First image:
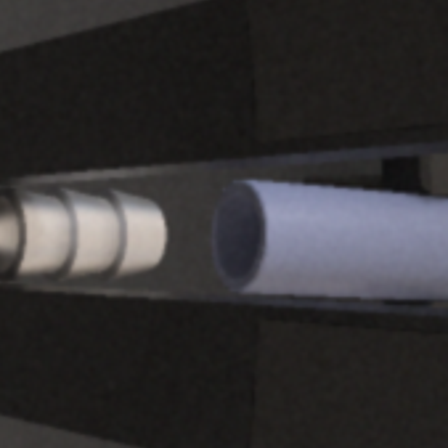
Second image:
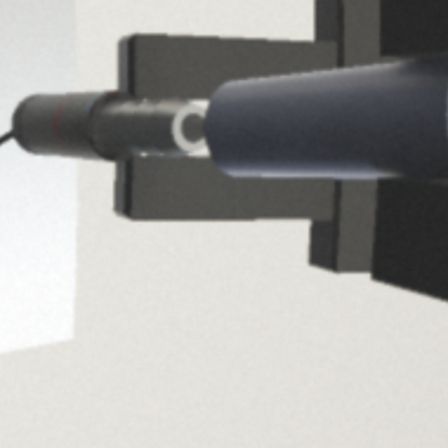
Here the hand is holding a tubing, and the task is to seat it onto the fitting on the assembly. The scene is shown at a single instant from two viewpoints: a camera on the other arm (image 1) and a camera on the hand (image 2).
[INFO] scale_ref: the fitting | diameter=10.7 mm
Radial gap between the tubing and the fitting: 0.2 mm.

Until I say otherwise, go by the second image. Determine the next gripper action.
Swing the tubing's tail end 2 degrees down in the image and 8 degrees closer to the camera, pivoting on its leading end. Move the tubing 4 mm farther from the camera. Then push it straight on.
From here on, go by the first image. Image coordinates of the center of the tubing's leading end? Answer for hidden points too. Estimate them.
(237, 235)
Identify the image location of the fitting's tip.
(145, 234)
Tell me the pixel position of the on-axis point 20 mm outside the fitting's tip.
(254, 235)
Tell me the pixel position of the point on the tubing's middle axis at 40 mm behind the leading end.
(429, 248)
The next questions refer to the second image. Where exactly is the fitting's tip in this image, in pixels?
(193, 128)
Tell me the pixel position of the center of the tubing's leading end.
(237, 128)
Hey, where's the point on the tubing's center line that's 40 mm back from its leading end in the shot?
(440, 118)
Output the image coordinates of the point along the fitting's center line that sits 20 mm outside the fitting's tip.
(256, 129)
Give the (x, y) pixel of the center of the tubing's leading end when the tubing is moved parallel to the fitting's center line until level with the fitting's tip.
(174, 127)
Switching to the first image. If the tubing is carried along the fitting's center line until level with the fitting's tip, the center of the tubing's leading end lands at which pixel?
(127, 235)
